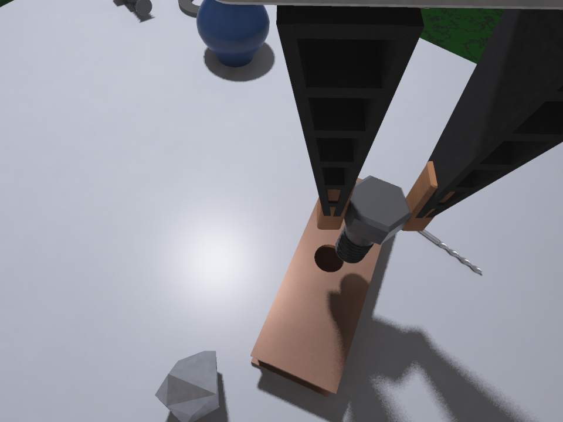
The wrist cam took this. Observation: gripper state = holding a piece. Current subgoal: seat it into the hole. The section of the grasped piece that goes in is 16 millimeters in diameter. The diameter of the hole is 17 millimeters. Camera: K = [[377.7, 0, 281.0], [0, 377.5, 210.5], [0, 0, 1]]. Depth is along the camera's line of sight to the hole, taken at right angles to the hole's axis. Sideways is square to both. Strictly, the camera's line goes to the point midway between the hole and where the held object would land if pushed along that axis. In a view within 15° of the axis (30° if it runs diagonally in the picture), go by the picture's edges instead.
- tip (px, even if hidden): (349, 250)

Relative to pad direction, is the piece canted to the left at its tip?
yes
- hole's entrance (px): (329, 258)

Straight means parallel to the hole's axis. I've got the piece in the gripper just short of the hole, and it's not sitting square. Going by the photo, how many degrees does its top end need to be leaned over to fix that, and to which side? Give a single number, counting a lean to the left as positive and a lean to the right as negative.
2°

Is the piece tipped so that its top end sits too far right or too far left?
right
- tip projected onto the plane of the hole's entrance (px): (340, 267)
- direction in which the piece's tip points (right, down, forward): [-0.14, 0.55, 0.82]

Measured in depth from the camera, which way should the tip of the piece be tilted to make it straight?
Away from the camera

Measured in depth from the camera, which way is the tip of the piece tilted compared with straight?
Toward the camera

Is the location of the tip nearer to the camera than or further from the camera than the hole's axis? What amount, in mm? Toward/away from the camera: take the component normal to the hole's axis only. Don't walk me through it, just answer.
2 mm nearer

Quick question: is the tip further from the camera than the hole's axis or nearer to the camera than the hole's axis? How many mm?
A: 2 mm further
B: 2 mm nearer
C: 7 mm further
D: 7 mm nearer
B
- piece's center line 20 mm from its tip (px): (362, 229)
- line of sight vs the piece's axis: 33°
